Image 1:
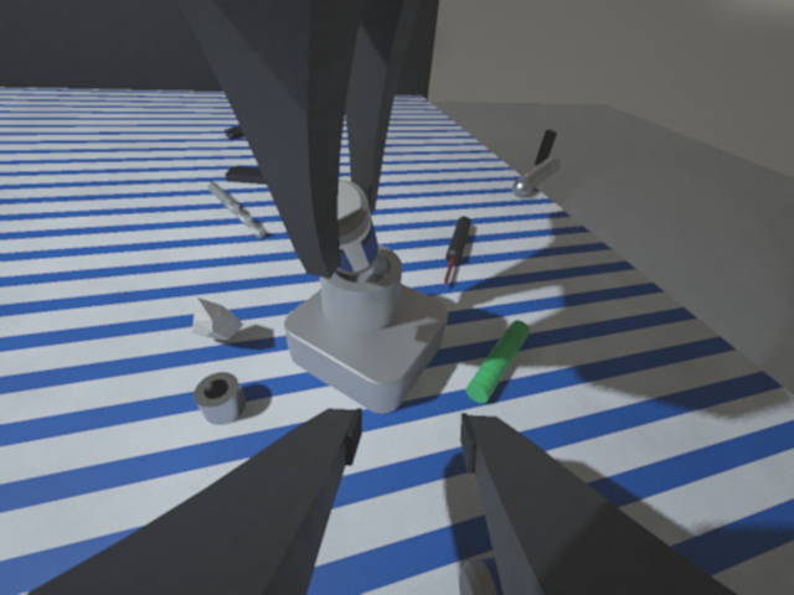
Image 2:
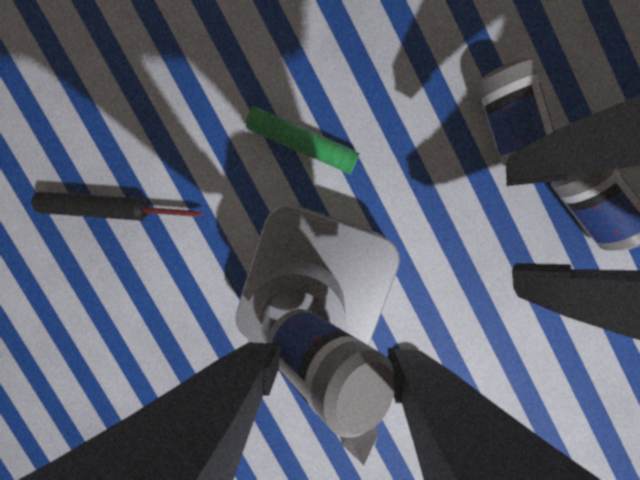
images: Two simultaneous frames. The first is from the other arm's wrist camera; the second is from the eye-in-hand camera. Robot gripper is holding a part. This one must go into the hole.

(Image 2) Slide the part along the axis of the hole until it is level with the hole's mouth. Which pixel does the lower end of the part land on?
[295, 331]
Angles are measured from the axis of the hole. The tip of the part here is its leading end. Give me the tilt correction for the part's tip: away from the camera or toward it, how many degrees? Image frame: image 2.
Toward the camera, 12°
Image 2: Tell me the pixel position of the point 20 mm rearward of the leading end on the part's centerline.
[324, 363]
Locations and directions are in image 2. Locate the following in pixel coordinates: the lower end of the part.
[293, 338]
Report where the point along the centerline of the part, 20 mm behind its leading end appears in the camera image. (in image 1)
[345, 231]
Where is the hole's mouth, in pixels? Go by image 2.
[294, 324]
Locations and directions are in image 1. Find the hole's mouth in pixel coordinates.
[361, 264]
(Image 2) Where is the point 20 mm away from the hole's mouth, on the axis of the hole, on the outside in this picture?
[285, 349]
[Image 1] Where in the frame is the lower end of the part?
[355, 253]
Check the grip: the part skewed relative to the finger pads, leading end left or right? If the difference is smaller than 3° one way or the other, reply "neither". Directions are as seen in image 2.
Left
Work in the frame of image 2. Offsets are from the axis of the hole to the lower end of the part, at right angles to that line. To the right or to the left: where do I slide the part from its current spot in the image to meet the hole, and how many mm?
To the left, 1 mm
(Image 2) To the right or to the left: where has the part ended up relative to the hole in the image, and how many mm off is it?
To the right, 1 mm
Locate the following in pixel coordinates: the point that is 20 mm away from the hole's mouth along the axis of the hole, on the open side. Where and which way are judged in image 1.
[361, 223]
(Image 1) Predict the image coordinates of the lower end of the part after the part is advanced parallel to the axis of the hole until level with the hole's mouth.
[355, 264]
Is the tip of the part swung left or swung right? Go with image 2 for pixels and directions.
It's swung left.
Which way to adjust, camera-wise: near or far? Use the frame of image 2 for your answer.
Near.
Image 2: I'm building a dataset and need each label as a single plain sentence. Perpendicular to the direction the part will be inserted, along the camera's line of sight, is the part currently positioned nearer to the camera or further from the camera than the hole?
It is positioned further from the camera.
